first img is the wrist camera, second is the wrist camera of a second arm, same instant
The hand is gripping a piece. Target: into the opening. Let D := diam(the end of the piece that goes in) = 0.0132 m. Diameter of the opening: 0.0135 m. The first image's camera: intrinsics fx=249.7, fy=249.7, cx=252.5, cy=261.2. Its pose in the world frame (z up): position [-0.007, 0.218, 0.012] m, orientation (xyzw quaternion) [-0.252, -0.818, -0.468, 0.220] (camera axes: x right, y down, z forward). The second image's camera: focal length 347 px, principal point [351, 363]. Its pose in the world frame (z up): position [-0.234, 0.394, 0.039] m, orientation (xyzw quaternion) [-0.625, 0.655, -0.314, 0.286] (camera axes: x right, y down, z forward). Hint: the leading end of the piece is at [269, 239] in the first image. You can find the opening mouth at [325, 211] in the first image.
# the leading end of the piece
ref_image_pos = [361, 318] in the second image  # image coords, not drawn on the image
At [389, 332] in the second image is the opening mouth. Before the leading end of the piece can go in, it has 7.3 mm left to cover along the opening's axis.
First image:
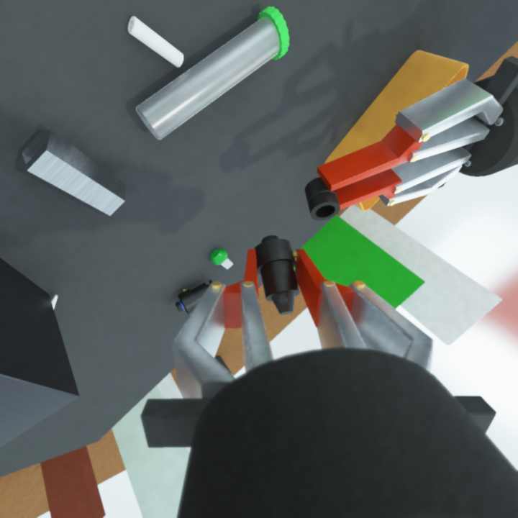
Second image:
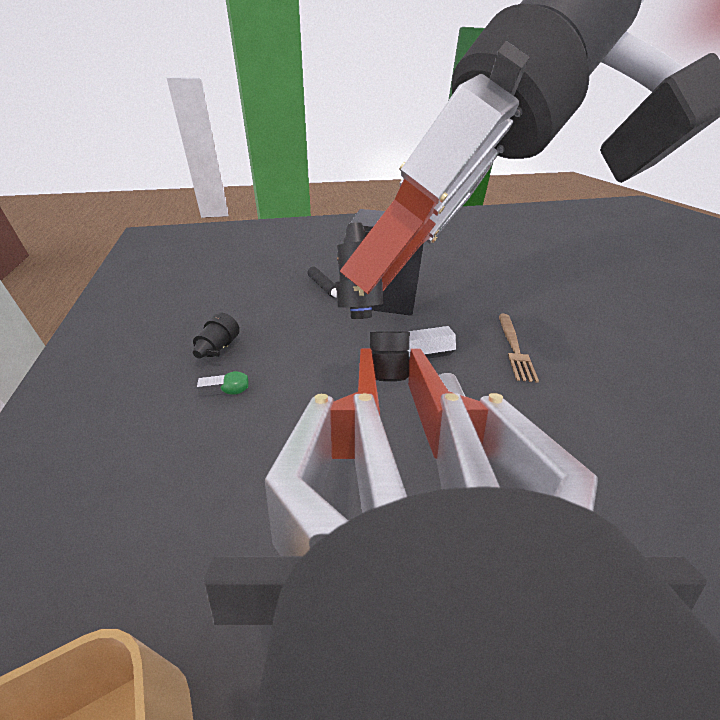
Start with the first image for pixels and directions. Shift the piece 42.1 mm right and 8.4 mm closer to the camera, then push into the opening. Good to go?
No. Swing the piece's rear end 4° left and 4° closer to the camera, pivoting on its leading end. Then make that move, and guide it straight in.
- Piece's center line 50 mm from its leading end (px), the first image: [284, 304]
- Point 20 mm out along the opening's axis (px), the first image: [332, 235]
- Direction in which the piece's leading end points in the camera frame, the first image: [-0.17, -0.90, 0.41]
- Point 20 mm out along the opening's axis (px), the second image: [389, 292]
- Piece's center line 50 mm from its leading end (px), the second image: [355, 233]
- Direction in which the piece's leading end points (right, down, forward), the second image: [0.08, 0.98, 0.20]
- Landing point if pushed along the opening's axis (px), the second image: [361, 329]
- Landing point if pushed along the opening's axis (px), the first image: [268, 231]
